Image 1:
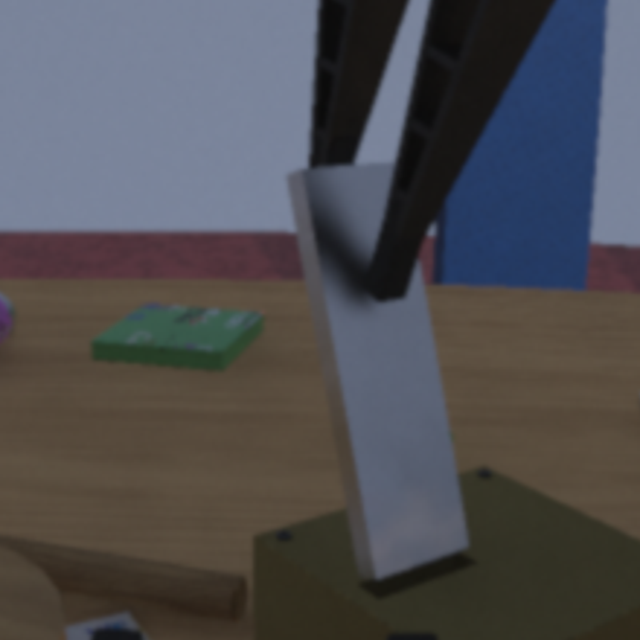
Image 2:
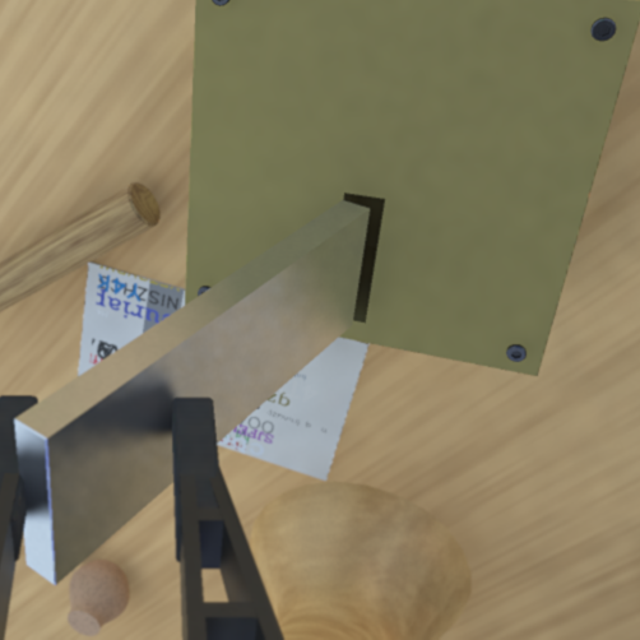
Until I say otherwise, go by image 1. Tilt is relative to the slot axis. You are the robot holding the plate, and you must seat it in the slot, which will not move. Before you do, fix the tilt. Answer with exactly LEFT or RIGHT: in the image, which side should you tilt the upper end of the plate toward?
RIGHT

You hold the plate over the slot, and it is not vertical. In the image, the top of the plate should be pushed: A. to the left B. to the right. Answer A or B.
B

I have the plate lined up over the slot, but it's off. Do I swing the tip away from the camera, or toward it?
Away from the camera.

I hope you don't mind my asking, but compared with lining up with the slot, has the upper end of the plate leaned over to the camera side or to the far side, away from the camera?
Far side

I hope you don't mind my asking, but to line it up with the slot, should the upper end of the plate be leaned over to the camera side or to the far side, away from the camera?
Camera side

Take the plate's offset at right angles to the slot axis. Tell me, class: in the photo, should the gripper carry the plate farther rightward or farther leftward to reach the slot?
It should carry it farther rightward.

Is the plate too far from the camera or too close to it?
Too far from the camera, by 1 mm.
